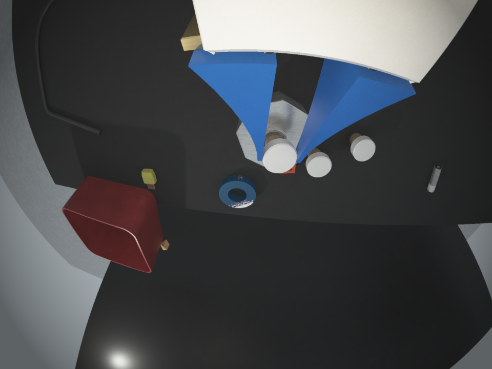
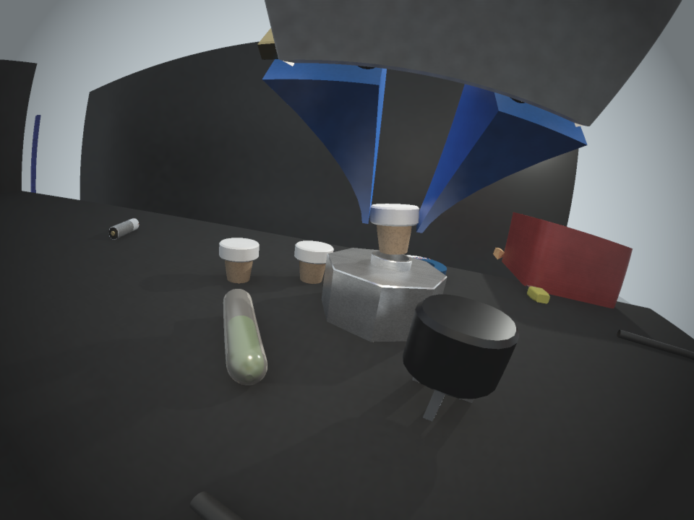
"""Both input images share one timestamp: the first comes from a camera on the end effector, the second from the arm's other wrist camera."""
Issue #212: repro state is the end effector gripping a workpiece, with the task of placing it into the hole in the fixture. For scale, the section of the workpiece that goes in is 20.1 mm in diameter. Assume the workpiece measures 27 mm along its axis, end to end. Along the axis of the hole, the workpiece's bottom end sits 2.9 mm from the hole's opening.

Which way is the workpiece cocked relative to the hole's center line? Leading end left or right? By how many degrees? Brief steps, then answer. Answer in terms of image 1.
Leading end at (273, 143)
20 mm back along its center line: (278, 155)
If it were straight, that would be at (275, 155)
The difference has a component of 3.4 px right
At about 1.23 px/mm, that's 3.4 / 1.23 = 2.8 mm
Its back end leans asin(2.8 / 20) = 8° that way, so its leading end points left
=> 8 deg left

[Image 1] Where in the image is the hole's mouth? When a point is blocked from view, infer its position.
(273, 141)

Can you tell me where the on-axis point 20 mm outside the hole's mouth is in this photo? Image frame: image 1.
(275, 153)

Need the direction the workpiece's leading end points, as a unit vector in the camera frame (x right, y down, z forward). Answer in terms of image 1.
[-0.08, -0.64, 0.77]

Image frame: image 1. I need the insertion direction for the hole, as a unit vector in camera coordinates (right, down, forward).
[0.06, -0.64, 0.77]

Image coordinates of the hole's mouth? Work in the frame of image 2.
(392, 255)

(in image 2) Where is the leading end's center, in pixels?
(393, 251)

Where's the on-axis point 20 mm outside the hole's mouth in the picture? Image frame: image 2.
(398, 222)

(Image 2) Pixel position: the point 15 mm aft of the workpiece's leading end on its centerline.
(394, 226)

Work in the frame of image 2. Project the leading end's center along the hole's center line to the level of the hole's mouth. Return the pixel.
(392, 255)

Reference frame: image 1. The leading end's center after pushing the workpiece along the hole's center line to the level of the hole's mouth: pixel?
(273, 141)
